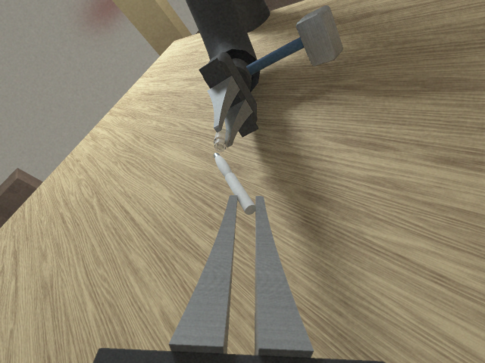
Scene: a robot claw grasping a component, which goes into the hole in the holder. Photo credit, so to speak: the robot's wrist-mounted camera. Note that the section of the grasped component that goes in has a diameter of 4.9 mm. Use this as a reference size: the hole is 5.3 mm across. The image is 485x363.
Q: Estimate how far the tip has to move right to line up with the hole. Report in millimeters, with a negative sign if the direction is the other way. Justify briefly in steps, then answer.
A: Tip at (216, 155), hole at (220, 147)
Gap along the axis ≈ 14.4 mm
Pushed straight in, it lands at (218, 146)
Its miss has a component of 2.2 px left
Scale that way ≈ 1.22 px/mm
Offset = 2.2 / 1.22 = 1.8 mm
=> 1.8
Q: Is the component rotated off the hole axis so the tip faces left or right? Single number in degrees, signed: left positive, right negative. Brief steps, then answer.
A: Tip at (216, 155)
50 mm back along its center line: (239, 191)
If it were straight, that would be at (207, 195)
The difference has a component of 31.0 px right
At about 1.57 px/mm, that's 31.0 / 1.57 = 19.7 mm
Its tail end leans asin(19.7 / 50) = 23° that way, so its tip points left
=> 23
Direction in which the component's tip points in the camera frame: [-0.37, -0.55, 0.75]
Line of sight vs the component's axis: 34 degrees
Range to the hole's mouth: 22.4 cm
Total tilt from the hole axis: 24 degrees
